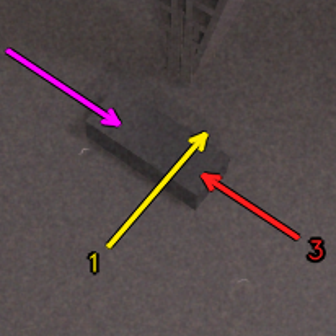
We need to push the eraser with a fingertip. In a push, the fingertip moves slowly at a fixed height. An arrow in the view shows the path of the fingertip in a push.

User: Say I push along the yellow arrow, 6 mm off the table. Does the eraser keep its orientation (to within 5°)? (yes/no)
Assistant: no
